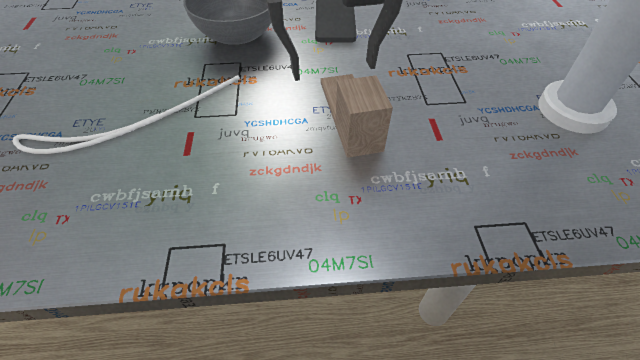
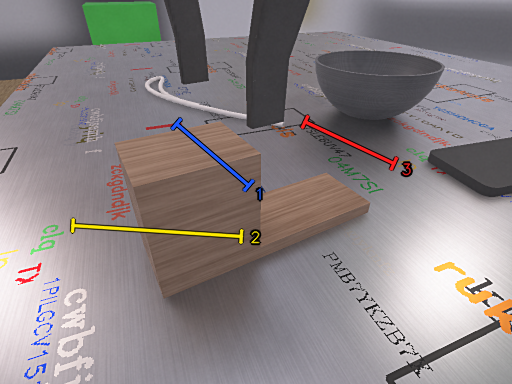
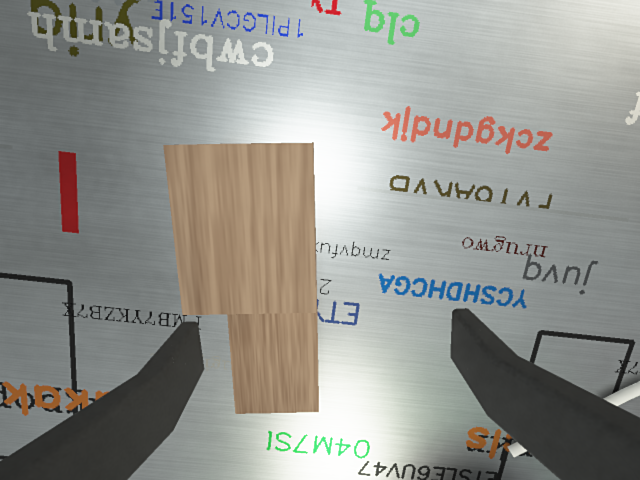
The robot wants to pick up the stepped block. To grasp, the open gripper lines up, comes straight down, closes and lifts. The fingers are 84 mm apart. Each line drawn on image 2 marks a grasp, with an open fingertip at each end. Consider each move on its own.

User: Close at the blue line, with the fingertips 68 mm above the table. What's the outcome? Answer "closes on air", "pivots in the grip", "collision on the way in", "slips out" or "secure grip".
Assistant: slips out

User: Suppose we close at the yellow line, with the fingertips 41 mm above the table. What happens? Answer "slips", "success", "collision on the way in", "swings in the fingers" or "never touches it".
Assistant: slips

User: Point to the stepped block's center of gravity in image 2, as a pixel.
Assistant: [214, 205]
